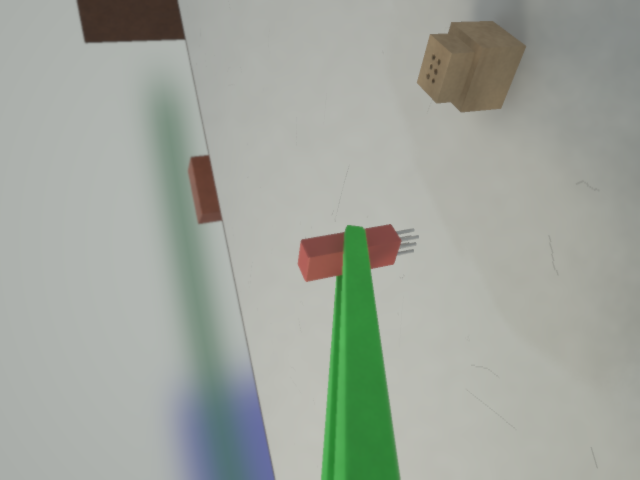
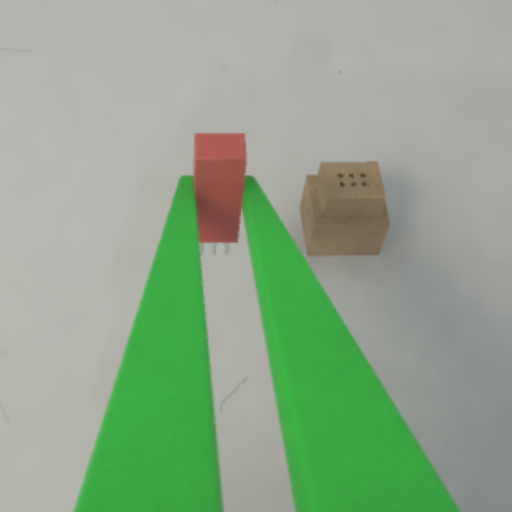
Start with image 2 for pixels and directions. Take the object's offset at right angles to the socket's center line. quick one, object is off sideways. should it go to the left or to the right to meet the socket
to the right
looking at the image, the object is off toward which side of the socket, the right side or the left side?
the left side
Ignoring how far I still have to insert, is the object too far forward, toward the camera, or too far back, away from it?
It's too far forward.
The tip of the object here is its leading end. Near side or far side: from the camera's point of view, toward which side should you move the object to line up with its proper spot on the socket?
Far side
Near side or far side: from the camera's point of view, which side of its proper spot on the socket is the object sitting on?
Near side
